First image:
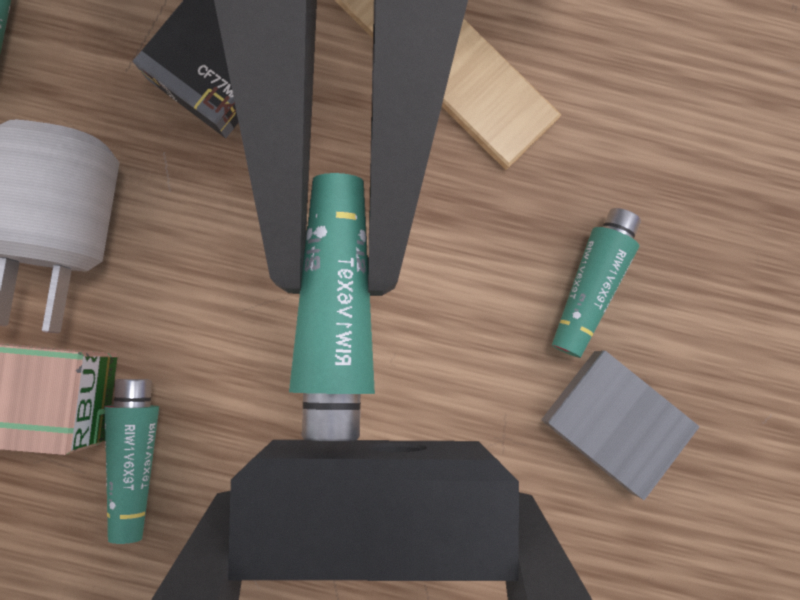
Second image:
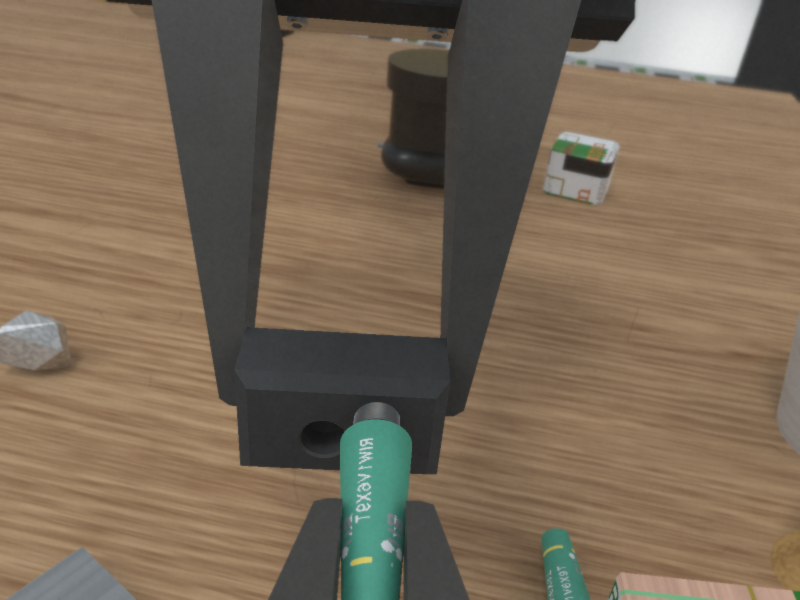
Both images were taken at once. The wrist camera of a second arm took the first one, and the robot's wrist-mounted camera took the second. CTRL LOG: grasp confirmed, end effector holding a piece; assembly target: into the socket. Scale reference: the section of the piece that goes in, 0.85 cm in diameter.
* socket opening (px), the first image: (396, 447)
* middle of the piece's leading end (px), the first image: (330, 438)
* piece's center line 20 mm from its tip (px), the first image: (334, 302)
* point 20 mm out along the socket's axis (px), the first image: (398, 320)
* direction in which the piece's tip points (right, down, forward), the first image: [-0.02, 0.99, -0.11]
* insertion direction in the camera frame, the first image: [-0.01, 1.00, -0.06]
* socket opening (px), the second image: (323, 439)
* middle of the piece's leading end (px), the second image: (377, 418)
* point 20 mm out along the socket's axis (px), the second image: (313, 523)
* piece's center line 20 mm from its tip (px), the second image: (373, 508)
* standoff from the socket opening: 2.4 mm
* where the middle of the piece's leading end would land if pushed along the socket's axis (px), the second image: (377, 409)
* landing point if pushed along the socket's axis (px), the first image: (330, 455)
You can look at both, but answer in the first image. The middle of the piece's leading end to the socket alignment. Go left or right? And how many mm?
10.0 mm right
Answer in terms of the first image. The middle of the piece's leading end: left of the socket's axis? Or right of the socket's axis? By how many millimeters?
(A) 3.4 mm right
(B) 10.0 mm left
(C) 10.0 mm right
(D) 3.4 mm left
B
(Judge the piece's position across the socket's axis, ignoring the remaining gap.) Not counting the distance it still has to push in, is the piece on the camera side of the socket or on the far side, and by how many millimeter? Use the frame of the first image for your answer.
On the camera side, 8.0 mm.
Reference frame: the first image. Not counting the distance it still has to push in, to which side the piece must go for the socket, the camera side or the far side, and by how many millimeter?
To the far side, 8.0 mm.
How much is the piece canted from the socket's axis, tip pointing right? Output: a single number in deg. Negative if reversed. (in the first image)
-1
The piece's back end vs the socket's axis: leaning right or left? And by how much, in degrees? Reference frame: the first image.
1° right
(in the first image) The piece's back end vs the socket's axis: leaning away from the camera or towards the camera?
away
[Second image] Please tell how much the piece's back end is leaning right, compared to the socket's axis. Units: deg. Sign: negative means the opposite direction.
0
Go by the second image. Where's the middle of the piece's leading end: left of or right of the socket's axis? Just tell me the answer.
right
